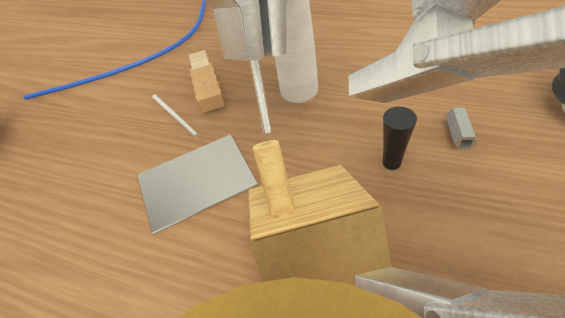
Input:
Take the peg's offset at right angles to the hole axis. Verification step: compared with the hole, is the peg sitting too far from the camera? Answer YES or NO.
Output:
NO

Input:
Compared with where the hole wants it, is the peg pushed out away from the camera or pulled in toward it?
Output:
Pulled in

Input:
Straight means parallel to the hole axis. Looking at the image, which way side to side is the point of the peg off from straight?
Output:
Left

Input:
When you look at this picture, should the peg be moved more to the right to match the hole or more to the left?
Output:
left

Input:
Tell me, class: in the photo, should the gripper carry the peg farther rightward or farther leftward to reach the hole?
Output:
It should carry it farther leftward.

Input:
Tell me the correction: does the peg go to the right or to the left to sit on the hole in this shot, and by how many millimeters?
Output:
To the left, 2.4 millimeters
